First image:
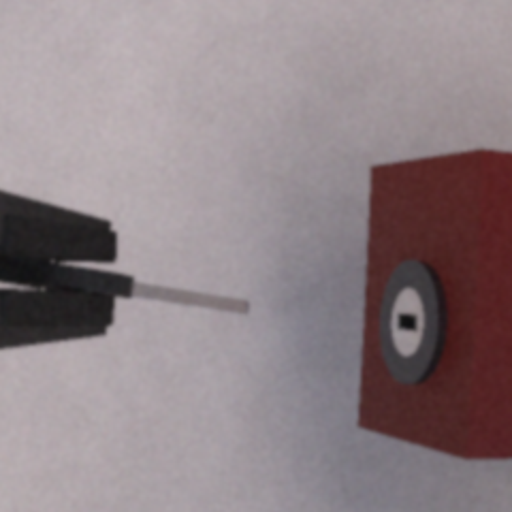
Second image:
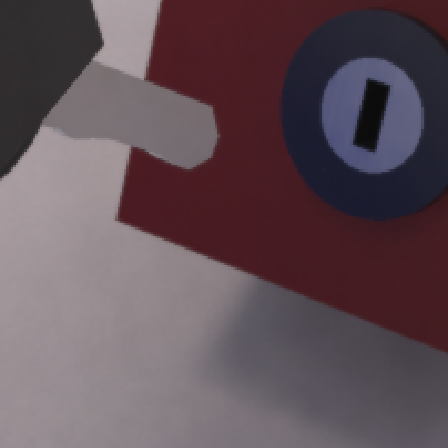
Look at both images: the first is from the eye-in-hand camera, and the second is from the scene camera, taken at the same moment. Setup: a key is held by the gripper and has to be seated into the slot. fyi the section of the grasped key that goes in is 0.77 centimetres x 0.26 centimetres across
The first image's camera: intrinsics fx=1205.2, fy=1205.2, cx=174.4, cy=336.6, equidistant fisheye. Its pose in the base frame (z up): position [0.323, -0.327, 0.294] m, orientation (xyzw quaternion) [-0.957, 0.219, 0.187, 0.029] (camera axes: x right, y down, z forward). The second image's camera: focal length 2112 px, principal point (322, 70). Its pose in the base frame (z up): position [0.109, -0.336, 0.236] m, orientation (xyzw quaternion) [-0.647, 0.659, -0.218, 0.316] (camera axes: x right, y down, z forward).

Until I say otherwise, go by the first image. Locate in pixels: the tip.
(245, 308)

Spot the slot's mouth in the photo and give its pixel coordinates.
(407, 322)

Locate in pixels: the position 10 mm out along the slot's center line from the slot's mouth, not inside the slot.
(362, 320)

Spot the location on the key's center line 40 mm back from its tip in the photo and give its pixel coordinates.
(61, 278)

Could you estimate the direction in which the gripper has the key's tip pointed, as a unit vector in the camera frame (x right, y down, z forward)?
[0.83, 0.11, 0.55]

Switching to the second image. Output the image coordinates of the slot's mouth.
(371, 115)

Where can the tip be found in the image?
(205, 143)

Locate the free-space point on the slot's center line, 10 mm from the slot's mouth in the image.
(330, 124)

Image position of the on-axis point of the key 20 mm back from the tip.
(94, 103)

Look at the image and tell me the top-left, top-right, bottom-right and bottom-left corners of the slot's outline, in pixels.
(367, 77), (391, 85), (375, 153), (352, 144)

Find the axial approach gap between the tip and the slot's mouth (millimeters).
34.9 mm

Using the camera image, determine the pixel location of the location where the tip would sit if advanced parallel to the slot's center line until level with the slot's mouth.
(361, 110)

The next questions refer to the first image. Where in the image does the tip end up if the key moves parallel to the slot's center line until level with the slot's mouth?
(408, 315)

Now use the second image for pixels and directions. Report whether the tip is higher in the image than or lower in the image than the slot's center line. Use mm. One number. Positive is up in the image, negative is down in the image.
+0.8

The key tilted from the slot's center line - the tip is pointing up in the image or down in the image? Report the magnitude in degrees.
down, 17 deg

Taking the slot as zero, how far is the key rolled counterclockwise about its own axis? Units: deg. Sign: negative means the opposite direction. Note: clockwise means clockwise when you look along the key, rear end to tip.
+1

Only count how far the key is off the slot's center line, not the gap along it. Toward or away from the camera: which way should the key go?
Toward the camera

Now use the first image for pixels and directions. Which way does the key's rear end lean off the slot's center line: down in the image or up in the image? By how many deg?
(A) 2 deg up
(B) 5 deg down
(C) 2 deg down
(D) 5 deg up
D
